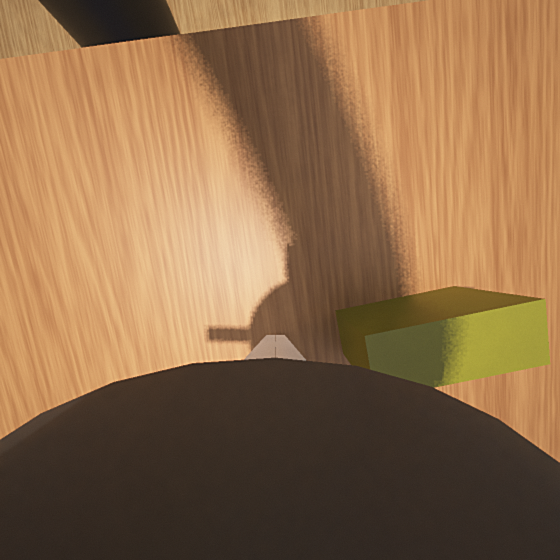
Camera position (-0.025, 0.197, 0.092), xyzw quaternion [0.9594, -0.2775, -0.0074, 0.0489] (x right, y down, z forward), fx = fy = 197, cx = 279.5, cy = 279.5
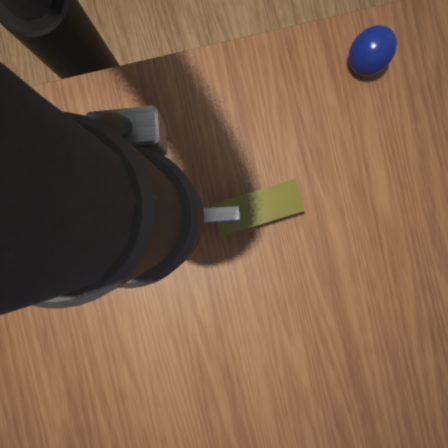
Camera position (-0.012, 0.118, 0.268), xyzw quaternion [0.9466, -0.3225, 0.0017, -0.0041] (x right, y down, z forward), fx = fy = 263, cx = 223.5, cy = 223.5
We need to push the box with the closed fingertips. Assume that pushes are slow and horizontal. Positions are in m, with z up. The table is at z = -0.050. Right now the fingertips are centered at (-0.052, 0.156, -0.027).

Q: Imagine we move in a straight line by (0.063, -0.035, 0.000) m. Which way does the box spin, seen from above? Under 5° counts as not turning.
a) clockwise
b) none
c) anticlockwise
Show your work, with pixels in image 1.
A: The push goes from (275, 340) to (391, 333).
In image 1, it goes mostly right.
The center of mass is at (422, 332).
The push's line passes through the center of mass.
Pushing right, through the center of mass, slides it with almost no turn.
Answer: b

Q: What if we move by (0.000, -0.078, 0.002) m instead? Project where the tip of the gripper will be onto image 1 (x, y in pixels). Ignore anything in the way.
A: (339, 439)

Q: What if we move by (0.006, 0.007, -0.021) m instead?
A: (277, 316)

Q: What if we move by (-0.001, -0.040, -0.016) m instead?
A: (303, 376)

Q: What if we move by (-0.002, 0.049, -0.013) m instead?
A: (233, 273)
